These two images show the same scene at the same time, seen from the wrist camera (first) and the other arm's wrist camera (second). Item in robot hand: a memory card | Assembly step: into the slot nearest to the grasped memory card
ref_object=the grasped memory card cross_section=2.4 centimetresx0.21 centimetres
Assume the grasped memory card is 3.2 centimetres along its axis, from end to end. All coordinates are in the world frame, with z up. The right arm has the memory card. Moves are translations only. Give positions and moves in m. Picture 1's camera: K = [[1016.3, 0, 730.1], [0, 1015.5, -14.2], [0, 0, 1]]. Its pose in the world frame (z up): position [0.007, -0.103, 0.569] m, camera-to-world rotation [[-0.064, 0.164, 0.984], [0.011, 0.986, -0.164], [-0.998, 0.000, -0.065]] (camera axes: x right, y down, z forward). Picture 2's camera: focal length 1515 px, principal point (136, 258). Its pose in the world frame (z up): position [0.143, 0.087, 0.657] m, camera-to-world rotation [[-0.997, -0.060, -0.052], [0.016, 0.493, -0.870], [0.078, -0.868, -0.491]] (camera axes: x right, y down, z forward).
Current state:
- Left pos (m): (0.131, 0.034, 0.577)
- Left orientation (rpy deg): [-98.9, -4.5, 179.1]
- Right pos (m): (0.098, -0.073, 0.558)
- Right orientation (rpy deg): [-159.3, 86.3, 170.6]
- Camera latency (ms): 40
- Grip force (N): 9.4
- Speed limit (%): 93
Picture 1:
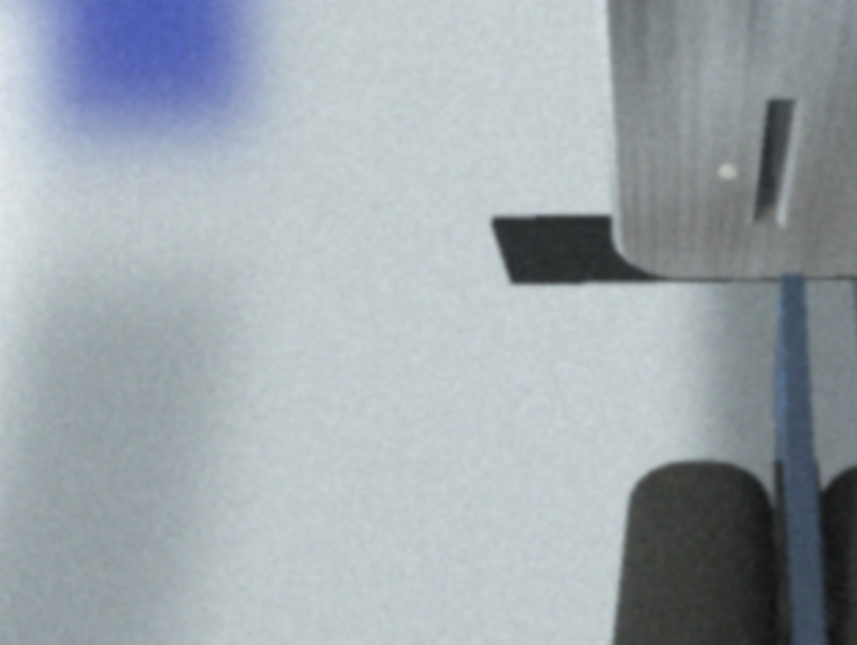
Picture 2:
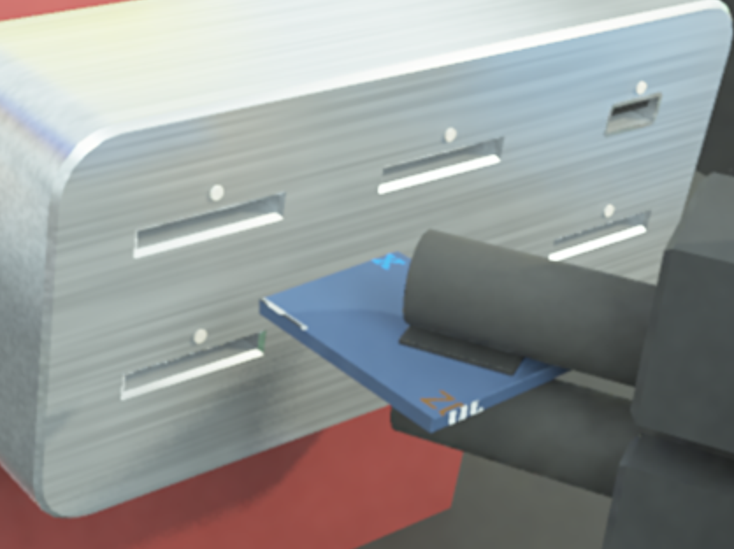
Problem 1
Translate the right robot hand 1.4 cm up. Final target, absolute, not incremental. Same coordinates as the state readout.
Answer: (0.098, -0.073, 0.572)
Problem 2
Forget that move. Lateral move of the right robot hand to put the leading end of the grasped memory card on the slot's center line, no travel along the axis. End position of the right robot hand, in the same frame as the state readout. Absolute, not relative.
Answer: (0.101, -0.071, 0.558)
